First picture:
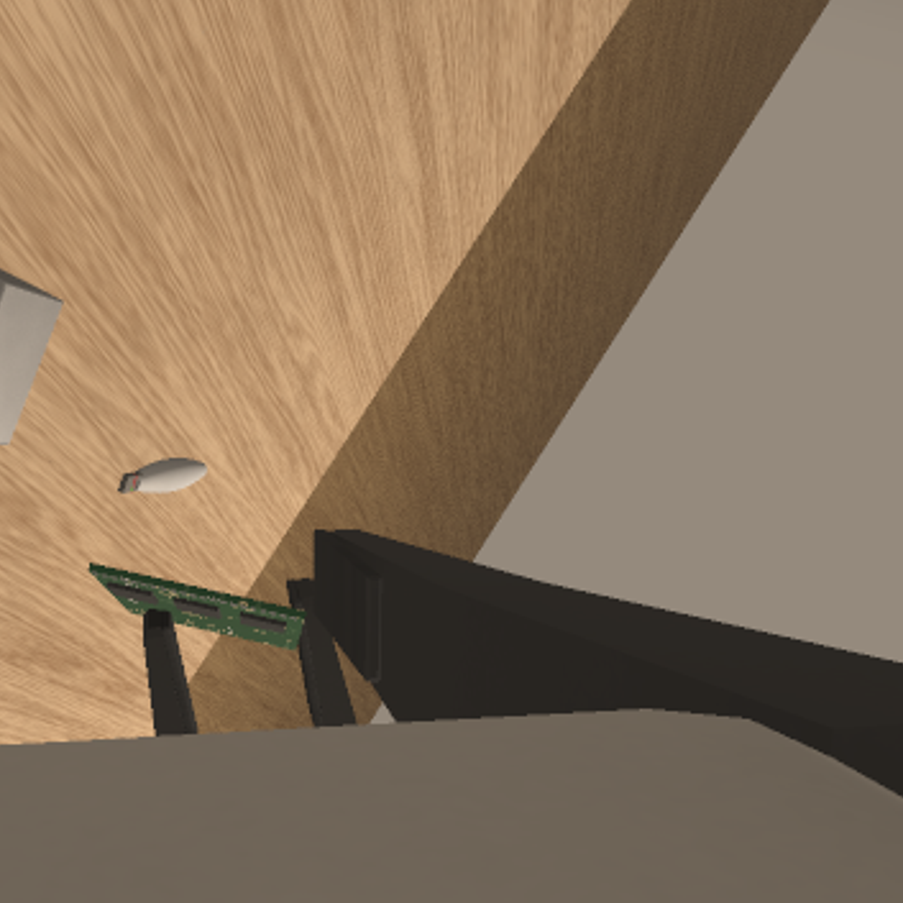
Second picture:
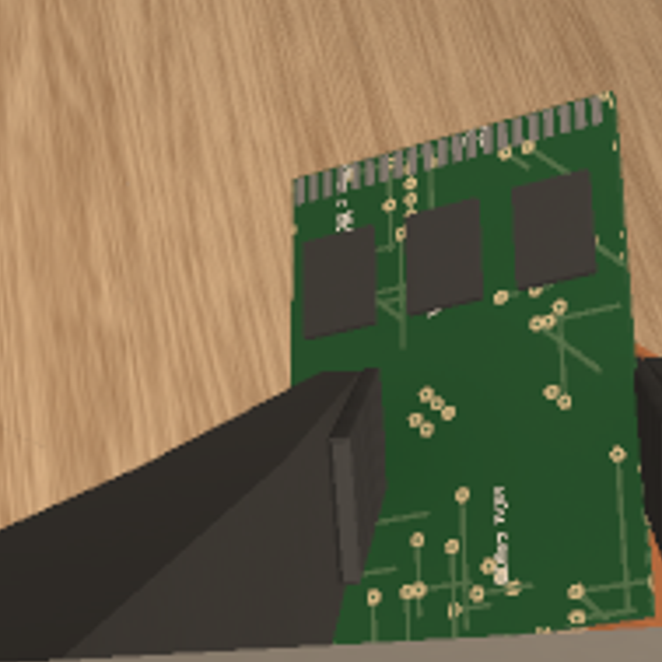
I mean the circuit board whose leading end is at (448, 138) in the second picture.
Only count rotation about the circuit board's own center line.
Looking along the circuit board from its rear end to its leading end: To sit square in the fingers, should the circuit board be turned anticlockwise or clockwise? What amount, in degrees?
24° clockwise
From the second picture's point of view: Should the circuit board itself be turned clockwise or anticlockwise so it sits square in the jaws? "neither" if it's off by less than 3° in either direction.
Clockwise
